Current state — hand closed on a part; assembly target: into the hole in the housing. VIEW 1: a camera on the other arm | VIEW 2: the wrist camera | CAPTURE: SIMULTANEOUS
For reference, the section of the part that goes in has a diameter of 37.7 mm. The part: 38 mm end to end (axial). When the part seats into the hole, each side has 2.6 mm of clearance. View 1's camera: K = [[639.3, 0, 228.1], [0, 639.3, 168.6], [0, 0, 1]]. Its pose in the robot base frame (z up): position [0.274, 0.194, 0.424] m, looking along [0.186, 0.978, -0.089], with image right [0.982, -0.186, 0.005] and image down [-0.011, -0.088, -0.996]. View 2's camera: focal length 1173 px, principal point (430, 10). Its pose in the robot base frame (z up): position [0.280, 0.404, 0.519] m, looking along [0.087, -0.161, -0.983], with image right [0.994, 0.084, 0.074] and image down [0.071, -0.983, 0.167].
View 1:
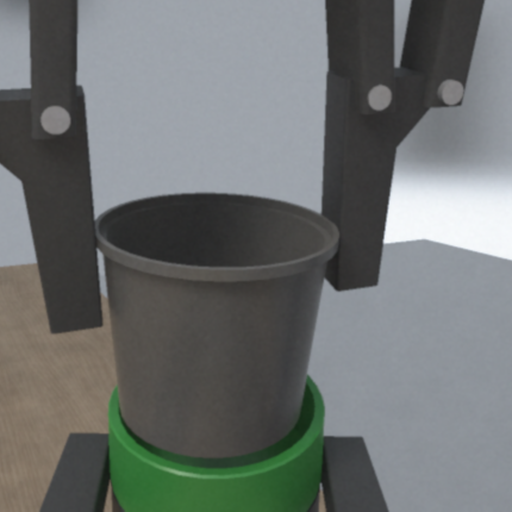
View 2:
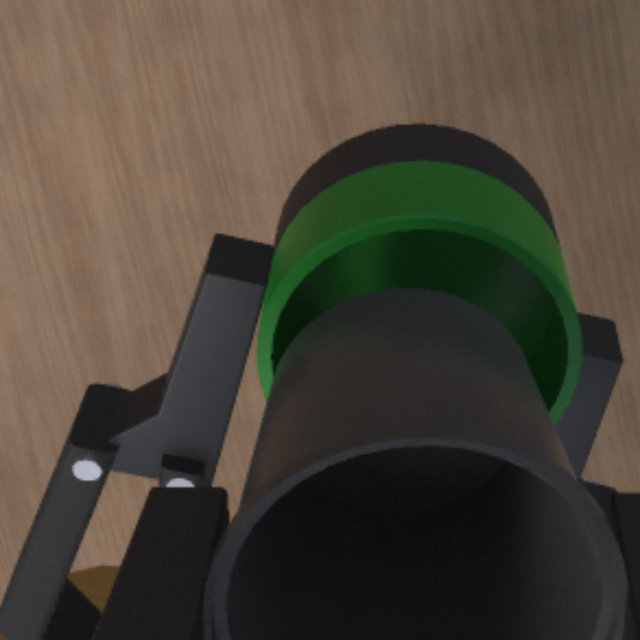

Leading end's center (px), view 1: (210, 398)
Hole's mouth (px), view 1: (216, 398)
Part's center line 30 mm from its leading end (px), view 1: (215, 263)
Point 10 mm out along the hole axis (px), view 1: (217, 358)
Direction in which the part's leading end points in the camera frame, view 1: [-0.04, 0.97, 0.22]
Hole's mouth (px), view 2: (420, 359)
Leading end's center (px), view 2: (402, 404)
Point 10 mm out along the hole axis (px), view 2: (422, 404)
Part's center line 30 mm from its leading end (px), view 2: (413, 562)
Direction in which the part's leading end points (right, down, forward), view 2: [-0.07, -0.30, 0.95]
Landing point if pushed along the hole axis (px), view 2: (402, 387)
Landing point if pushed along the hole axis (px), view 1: (210, 413)

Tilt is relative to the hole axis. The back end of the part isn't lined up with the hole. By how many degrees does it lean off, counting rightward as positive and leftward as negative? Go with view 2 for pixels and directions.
+2°

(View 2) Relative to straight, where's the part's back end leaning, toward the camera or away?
It's leaning toward the camera.

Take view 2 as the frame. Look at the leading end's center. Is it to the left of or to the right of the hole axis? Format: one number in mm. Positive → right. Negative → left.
-2.8

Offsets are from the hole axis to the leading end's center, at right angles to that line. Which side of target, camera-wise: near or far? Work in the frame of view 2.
Far.

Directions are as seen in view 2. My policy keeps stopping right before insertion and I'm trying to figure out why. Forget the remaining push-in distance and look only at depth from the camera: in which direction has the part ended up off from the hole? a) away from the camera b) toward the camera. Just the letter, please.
a

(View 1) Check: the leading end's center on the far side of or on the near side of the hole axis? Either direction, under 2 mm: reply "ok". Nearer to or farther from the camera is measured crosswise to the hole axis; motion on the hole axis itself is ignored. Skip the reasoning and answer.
Near side

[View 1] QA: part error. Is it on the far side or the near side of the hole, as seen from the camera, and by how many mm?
Near side, 5.3 mm

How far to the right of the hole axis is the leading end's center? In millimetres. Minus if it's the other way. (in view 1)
-1.3
